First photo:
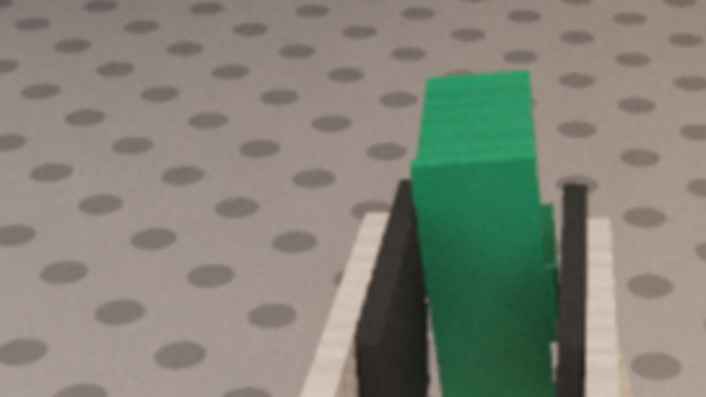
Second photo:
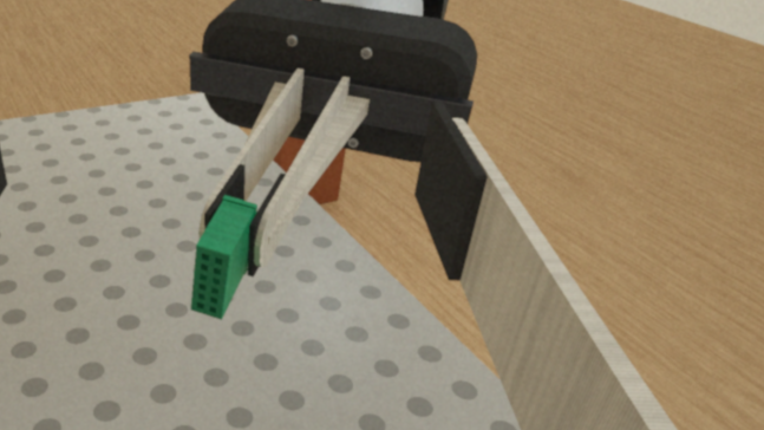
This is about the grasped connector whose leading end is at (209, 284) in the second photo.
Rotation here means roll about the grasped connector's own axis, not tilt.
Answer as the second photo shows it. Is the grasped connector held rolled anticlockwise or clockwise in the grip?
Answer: Clockwise
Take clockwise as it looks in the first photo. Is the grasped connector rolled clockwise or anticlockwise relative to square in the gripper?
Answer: Anticlockwise
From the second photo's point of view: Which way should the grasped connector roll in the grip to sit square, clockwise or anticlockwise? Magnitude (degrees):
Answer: 5° anticlockwise
